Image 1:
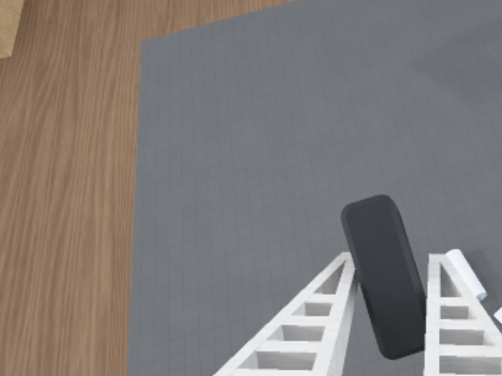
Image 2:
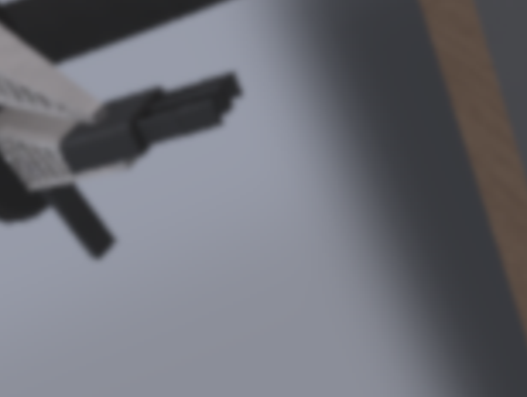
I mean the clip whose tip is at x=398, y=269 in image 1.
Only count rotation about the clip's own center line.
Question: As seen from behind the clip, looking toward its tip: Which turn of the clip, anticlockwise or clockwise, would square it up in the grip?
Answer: clockwise

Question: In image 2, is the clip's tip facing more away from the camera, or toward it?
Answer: toward

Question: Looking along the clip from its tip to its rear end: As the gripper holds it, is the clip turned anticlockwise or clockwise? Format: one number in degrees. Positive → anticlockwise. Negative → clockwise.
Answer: -18.9

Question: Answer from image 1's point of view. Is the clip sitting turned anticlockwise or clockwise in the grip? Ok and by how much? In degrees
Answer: anticlockwise, 18.9°
